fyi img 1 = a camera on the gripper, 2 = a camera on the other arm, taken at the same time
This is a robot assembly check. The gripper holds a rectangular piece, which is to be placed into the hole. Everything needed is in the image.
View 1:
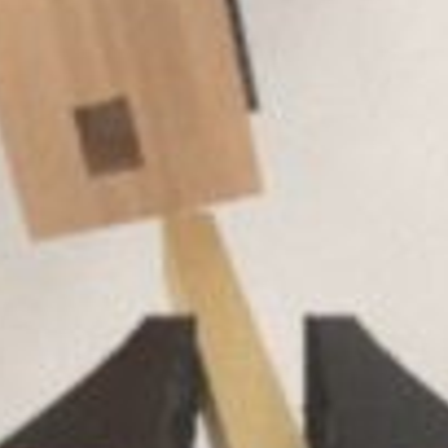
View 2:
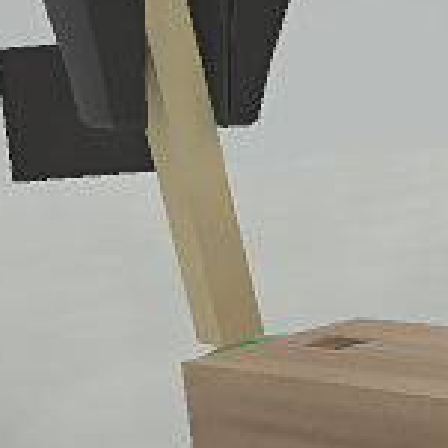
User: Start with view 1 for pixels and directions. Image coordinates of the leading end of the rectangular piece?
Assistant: [186, 243]
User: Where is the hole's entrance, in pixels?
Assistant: [107, 140]
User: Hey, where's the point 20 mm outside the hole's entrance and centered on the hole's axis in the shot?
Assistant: [101, 206]
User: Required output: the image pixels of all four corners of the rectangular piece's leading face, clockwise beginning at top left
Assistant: [160, 214], [211, 210], [211, 271], [162, 275]
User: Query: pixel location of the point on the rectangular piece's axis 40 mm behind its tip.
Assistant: [251, 437]
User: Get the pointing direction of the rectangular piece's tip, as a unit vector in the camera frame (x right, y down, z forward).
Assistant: [-0.20, -0.31, 0.93]
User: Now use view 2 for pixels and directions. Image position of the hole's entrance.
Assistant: [337, 341]
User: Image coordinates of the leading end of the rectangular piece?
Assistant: [230, 338]
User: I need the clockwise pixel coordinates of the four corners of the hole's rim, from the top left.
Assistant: [295, 344], [336, 333], [380, 338], [339, 349]
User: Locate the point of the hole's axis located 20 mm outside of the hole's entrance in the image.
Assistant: [320, 190]
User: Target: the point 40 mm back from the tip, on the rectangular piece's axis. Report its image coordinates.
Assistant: [161, 47]
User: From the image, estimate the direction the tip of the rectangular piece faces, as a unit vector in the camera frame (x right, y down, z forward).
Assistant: [0.20, 0.96, 0.17]
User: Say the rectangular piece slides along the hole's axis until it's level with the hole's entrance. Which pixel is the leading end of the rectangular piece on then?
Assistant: [231, 342]
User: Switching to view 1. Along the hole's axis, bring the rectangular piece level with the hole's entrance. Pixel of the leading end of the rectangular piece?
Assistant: [186, 241]
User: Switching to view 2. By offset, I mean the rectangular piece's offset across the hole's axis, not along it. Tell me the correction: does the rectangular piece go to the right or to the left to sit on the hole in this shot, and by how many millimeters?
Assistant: To the right, 14 millimeters
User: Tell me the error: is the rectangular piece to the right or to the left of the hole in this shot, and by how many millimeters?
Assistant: To the left, 14 millimeters
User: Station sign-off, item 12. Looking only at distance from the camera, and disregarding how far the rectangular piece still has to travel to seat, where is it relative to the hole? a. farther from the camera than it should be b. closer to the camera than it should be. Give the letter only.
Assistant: a
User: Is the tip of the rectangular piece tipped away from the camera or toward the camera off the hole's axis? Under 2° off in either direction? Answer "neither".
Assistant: neither
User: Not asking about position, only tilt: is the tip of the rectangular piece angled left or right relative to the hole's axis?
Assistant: right
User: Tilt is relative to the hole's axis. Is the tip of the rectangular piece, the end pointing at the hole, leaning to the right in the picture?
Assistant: Yes
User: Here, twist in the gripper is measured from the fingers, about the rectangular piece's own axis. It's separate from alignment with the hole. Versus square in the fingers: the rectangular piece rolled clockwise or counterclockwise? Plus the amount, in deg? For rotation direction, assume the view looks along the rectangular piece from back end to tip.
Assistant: 0°
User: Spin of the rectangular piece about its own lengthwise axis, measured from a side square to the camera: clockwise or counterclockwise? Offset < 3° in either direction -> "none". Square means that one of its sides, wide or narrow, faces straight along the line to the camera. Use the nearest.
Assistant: counterclockwise
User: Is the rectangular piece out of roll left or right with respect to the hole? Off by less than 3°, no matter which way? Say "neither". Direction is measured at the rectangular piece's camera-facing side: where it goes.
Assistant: left
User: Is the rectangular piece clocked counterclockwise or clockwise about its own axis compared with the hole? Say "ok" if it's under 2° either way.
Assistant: clockwise
